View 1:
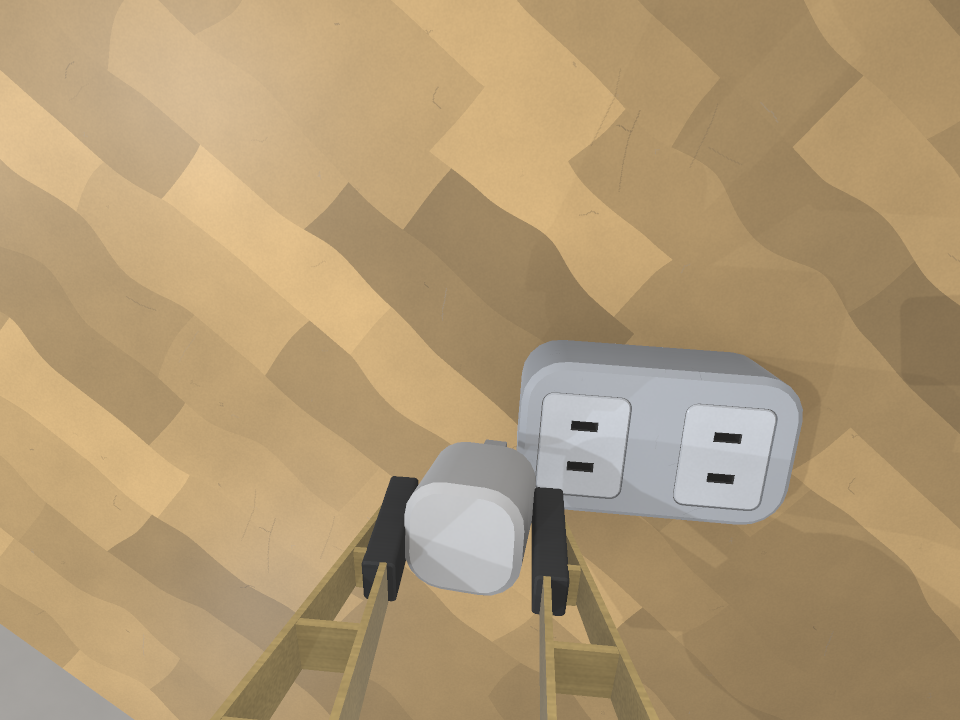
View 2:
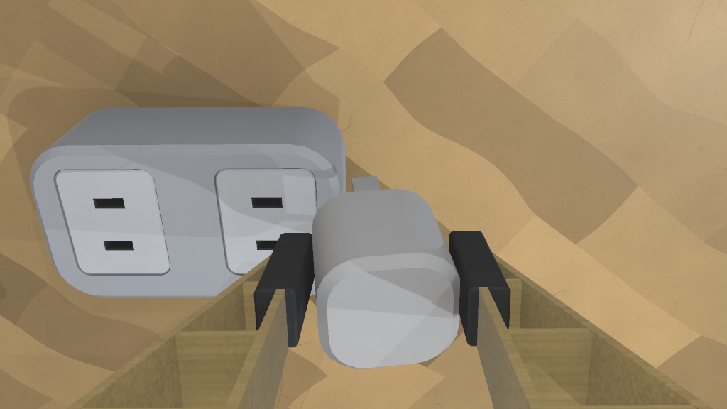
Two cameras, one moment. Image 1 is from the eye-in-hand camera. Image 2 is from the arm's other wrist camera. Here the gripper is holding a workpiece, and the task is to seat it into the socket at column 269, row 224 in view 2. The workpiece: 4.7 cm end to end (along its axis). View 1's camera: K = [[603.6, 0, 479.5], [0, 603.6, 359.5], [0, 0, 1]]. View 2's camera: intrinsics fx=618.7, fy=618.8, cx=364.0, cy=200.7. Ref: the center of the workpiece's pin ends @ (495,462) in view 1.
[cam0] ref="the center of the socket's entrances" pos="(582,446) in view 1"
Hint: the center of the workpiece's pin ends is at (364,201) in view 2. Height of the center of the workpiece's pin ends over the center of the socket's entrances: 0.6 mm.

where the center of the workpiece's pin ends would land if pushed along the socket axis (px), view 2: (364,200)
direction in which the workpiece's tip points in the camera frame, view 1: [0.19, -0.22, 0.96]
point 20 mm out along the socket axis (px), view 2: (255,267)
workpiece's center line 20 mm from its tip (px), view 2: (373,243)

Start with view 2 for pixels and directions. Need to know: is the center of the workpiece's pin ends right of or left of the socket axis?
right

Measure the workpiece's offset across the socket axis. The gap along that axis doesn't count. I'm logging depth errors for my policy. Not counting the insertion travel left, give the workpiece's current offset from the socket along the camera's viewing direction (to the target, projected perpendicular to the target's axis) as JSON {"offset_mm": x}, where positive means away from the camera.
{"offset_mm": -11.9}

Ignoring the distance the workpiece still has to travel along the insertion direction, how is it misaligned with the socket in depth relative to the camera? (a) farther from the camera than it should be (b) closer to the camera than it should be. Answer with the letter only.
b
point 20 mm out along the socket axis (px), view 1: (589,477)

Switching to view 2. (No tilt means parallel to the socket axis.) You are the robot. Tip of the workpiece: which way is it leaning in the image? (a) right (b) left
b

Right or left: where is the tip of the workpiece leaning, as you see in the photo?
left
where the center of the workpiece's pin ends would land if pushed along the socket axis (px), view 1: (495,461)

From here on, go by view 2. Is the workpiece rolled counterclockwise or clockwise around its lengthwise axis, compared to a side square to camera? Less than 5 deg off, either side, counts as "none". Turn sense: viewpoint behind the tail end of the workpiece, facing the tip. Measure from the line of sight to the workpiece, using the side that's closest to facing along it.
clockwise

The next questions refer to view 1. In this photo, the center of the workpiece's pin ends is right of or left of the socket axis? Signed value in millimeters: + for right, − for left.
-25.7

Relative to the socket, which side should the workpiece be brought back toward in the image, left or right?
Right

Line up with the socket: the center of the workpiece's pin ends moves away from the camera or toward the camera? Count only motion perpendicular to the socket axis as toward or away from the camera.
toward
